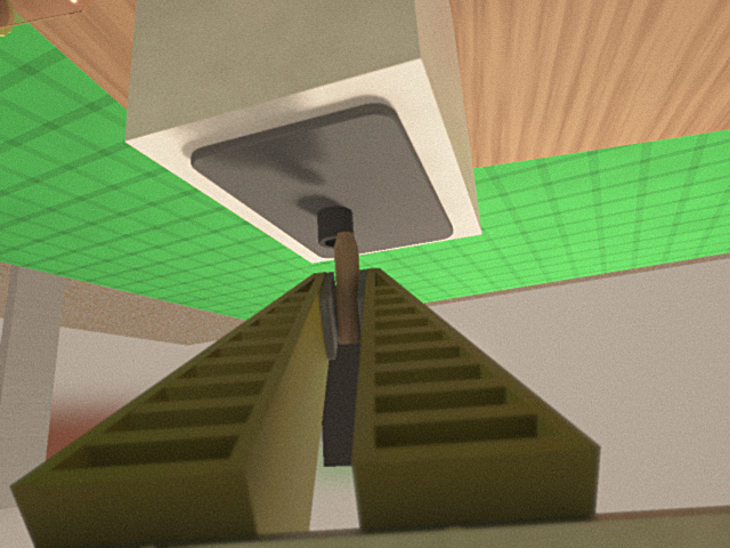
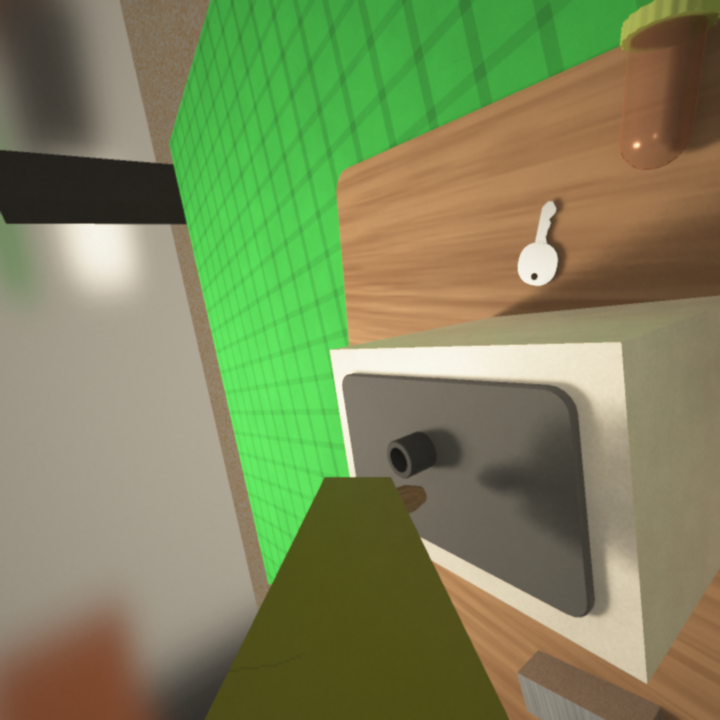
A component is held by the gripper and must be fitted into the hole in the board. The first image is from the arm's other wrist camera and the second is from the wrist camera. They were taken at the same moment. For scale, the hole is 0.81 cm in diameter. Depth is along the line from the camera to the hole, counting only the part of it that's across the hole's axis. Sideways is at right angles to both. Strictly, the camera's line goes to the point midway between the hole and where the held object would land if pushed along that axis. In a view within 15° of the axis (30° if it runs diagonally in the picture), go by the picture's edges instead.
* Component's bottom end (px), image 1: (345, 233)
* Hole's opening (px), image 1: (336, 242)
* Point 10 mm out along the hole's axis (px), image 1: (337, 271)
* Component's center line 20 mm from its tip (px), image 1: (349, 298)
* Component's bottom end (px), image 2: (422, 494)
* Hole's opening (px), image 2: (398, 460)
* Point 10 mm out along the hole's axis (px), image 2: (373, 471)
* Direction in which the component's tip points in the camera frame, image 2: [0.89, -0.13, 0.43]
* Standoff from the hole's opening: 1.7 mm
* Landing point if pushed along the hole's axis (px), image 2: (426, 491)
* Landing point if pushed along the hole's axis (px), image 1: (345, 228)
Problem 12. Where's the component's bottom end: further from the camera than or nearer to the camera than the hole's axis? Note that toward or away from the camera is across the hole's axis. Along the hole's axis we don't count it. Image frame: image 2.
Nearer
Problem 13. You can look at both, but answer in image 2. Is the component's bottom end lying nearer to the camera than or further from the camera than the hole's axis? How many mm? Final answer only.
5.9 mm nearer
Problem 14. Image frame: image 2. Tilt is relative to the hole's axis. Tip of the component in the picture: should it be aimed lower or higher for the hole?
higher
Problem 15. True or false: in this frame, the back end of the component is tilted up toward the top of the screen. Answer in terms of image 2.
True
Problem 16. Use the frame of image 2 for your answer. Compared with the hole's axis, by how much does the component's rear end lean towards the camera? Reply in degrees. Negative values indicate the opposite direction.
-6
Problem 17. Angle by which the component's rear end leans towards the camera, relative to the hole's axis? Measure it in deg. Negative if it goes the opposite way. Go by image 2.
-6
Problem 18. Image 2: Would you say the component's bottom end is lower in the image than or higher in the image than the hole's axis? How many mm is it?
11.6 mm lower
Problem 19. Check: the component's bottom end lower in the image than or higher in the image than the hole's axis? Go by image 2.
Lower
